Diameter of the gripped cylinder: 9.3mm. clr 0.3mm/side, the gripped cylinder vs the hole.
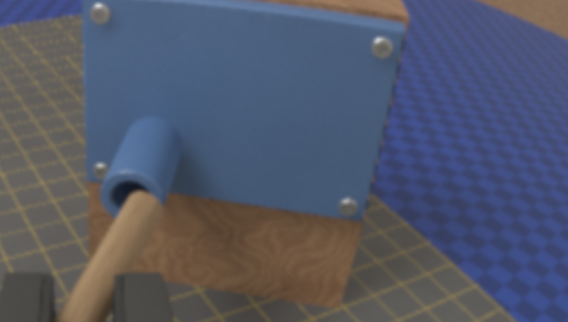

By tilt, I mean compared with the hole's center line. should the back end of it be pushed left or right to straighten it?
right
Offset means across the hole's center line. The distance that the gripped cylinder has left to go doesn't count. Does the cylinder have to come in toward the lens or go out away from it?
out
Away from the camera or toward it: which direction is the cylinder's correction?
Away from the camera.
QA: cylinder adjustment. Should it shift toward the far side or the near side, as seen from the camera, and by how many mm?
Far side, 2 mm
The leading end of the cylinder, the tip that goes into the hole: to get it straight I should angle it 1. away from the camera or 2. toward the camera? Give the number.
1
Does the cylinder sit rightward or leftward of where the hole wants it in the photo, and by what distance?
Rightward, 4 mm
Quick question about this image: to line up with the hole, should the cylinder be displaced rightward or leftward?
It should be displaced leftward.
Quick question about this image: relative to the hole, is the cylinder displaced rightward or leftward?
It's displaced rightward.
